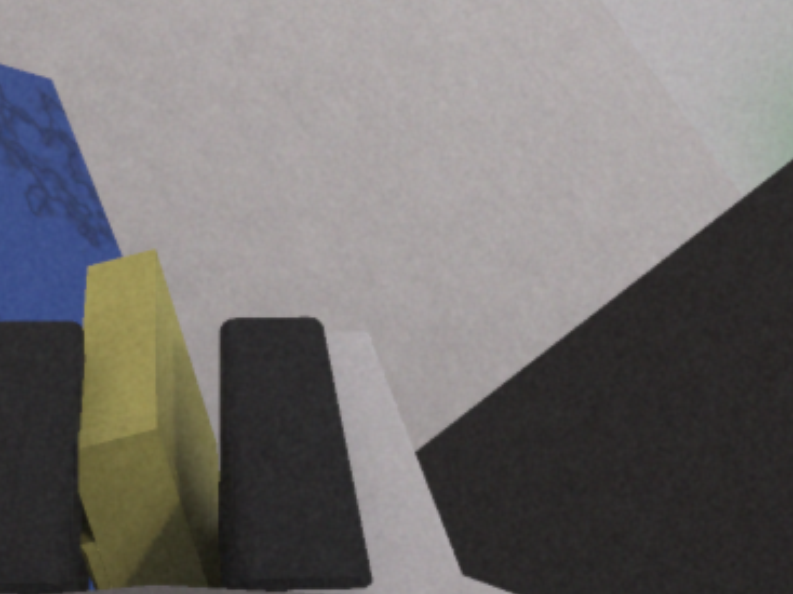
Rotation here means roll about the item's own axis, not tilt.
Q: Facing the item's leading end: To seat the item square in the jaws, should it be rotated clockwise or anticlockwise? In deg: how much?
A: anticlockwise, 15.5°
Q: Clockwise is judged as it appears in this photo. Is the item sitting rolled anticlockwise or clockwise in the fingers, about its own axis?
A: anticlockwise
